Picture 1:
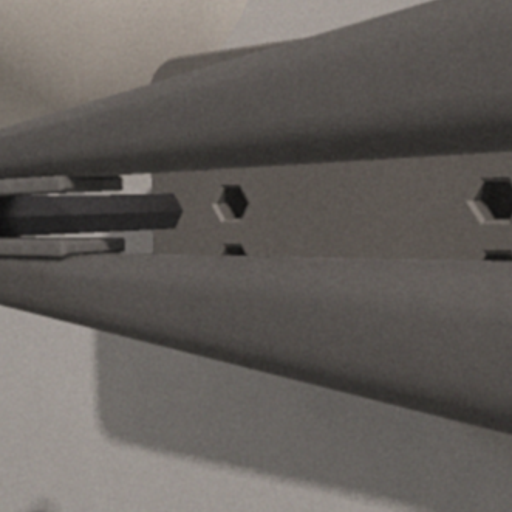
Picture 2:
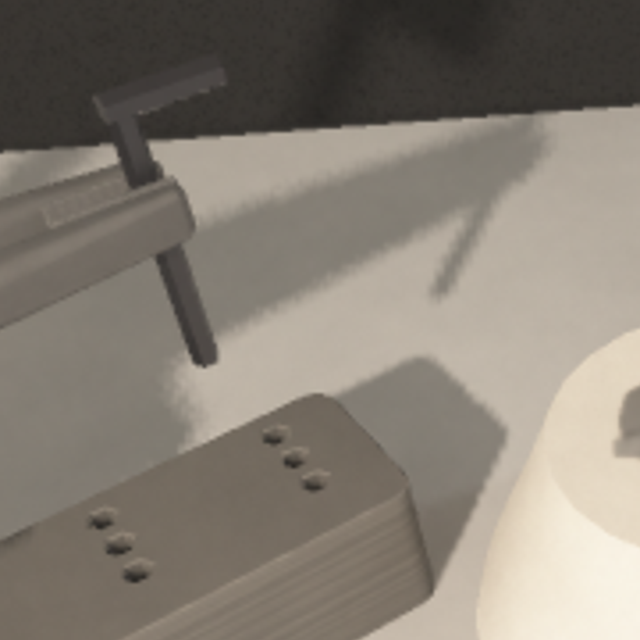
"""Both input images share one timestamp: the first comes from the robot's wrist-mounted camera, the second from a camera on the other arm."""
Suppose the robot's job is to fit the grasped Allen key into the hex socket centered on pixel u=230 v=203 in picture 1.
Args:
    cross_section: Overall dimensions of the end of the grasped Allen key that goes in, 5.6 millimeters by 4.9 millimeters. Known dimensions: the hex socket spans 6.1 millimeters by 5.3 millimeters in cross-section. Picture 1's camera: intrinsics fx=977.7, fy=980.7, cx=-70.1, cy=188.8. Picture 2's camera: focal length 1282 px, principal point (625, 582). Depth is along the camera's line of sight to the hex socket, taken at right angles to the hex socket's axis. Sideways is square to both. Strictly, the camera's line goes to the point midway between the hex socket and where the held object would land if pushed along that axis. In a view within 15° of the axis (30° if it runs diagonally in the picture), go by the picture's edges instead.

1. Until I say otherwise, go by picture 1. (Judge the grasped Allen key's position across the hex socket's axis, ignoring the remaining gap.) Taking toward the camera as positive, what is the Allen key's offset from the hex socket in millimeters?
10 mm

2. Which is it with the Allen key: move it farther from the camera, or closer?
Move it farther from the camera, 10 mm.

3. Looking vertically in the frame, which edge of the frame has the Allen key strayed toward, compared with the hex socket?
The bottom edge

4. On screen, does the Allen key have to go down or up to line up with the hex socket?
Up
